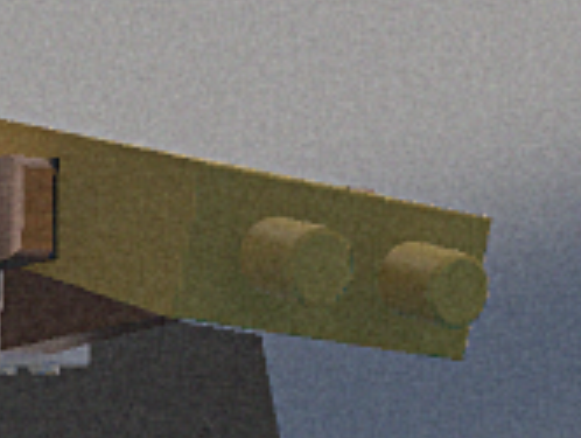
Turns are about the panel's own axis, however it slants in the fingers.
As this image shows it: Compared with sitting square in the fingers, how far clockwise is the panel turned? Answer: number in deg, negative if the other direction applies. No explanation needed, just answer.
5
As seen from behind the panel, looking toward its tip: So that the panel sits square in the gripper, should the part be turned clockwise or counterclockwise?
clockwise
